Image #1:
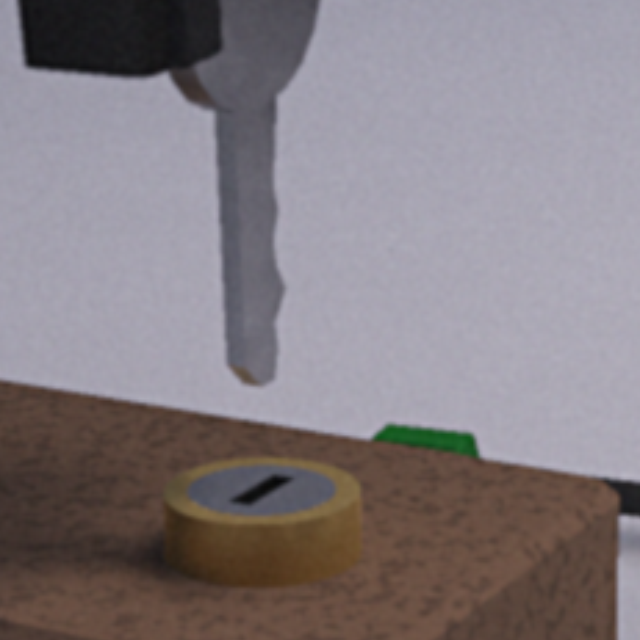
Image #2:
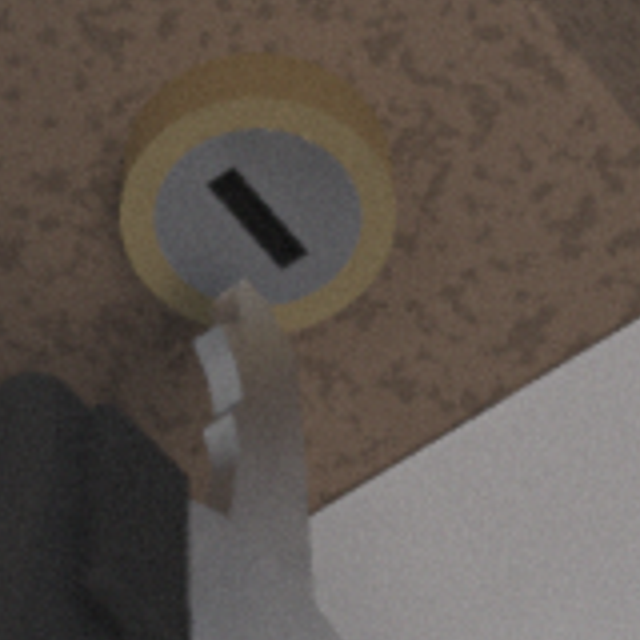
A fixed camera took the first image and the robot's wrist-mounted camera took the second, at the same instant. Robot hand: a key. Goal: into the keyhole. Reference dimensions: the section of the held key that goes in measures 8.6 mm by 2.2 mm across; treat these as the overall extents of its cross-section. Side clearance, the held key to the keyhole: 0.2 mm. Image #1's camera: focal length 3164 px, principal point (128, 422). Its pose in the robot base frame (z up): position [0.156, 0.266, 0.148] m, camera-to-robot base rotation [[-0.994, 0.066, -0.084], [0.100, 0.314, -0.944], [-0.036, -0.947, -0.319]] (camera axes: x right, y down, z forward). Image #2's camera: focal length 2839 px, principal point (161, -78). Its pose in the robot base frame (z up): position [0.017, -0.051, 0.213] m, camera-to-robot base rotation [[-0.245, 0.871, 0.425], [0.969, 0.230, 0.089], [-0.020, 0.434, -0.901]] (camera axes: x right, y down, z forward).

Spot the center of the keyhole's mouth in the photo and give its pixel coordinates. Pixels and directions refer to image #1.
(261, 490)

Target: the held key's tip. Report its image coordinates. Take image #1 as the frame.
(259, 381)

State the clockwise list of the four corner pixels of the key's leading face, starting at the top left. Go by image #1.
(243, 384), (256, 376), (275, 379), (262, 387)

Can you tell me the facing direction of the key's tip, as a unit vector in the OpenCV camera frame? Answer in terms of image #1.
[0.06, 0.94, 0.35]

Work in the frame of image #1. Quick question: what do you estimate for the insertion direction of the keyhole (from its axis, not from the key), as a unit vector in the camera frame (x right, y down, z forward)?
[0.04, 0.95, 0.32]

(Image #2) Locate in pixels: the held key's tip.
(243, 299)

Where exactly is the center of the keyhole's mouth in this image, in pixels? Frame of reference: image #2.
(257, 218)

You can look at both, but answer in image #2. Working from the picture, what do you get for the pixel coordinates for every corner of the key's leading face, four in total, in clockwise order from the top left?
(219, 294), (244, 278), (268, 303), (242, 319)

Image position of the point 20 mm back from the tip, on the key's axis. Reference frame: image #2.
(252, 490)

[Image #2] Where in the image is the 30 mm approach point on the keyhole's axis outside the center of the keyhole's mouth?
(262, 480)

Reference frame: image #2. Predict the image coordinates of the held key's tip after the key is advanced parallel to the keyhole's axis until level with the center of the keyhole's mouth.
(242, 213)

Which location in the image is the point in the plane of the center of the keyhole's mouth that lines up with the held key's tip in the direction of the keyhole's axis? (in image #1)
(261, 486)

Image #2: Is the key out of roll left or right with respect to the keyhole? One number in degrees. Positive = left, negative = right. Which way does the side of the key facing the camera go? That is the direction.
1

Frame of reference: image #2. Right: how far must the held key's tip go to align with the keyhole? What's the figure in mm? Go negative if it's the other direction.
1.0

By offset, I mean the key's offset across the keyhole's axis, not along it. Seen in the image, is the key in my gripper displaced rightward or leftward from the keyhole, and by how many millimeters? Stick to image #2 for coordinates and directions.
Leftward, 1.0 mm

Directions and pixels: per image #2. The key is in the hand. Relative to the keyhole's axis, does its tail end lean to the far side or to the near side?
far side
